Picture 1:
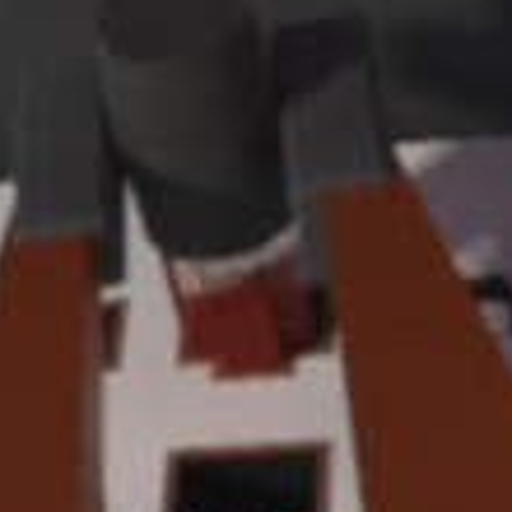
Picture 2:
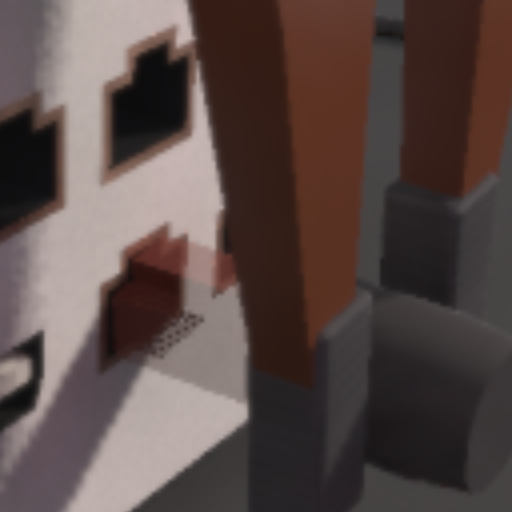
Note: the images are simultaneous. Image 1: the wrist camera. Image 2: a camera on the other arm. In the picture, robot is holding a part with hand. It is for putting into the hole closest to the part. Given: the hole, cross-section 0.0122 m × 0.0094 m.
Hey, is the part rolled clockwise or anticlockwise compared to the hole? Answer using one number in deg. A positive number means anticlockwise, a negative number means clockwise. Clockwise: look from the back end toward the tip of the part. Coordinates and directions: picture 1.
7
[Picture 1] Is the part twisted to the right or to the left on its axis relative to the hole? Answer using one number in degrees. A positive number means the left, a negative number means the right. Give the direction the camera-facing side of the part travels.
-7
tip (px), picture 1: (250, 326)
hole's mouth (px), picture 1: (256, 323)
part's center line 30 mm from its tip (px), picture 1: (186, 72)
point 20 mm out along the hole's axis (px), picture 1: (215, 160)
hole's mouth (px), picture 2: (143, 302)
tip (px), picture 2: (147, 296)
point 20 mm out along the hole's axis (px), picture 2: (327, 367)
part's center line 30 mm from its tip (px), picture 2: (432, 396)
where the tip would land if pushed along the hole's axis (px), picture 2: (146, 296)
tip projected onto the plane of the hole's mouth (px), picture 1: (250, 327)
